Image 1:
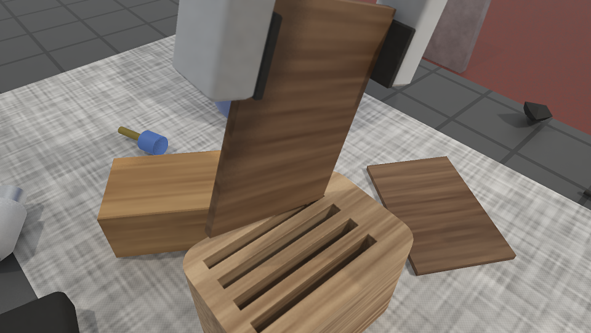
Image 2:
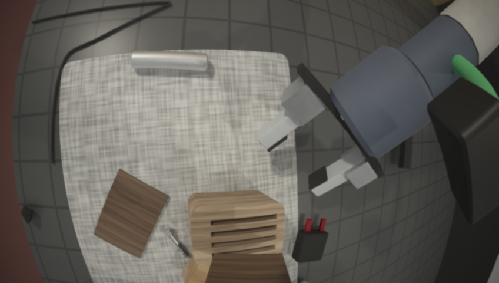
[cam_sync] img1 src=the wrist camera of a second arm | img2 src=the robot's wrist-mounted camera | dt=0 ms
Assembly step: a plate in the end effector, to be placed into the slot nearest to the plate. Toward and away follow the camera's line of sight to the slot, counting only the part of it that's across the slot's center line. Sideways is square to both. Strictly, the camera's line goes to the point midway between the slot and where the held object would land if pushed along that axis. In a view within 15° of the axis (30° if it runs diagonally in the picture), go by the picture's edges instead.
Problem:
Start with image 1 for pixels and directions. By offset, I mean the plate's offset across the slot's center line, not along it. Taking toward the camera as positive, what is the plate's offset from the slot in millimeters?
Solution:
1.0 mm

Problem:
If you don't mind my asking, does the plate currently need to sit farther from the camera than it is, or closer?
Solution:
farther

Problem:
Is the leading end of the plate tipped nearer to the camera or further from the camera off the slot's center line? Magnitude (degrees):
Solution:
10 degrees nearer

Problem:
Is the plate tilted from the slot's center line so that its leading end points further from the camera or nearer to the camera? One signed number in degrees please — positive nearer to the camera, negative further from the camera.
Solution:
+10

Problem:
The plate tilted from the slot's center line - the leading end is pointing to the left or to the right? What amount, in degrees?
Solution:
15 degrees left

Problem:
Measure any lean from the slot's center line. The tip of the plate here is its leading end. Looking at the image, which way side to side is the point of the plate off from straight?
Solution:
Left

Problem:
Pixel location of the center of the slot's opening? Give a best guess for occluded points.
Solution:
(268, 225)

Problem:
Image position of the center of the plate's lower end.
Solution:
(270, 213)

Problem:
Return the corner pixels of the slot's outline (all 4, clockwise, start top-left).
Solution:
(202, 260), (317, 189), (324, 196), (209, 269)

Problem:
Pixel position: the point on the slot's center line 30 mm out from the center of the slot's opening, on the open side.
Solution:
(266, 171)

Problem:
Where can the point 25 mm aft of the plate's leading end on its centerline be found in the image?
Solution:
(287, 158)

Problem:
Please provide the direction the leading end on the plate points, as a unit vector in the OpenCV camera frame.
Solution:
[-0.27, 0.82, 0.51]

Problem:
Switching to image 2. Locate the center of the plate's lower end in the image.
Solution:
(248, 255)

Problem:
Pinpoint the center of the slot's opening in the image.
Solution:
(245, 251)

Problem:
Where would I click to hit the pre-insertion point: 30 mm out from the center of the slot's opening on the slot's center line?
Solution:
(257, 270)

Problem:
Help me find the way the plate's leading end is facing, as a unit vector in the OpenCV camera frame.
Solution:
[0.00, 0.00, 1.00]

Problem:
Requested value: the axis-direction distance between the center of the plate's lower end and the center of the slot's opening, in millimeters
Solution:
8.7

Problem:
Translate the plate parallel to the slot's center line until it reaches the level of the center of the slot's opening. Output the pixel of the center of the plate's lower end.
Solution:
(245, 250)

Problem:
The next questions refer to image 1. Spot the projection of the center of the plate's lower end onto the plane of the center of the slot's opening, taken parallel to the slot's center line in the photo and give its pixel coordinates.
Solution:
(270, 227)

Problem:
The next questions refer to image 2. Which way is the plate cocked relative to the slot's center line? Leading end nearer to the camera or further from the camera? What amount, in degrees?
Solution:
9 degrees further
